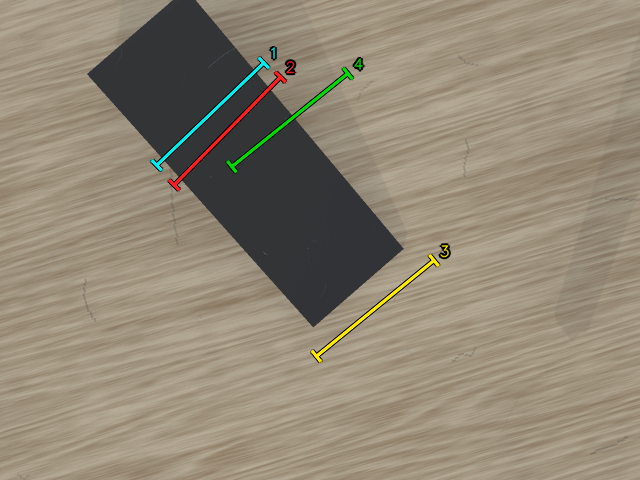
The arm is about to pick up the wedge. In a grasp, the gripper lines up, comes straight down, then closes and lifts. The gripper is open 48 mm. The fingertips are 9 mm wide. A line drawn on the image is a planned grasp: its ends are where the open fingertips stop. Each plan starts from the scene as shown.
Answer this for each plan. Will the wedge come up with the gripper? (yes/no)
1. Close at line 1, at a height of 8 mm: yes
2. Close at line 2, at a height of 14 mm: yes
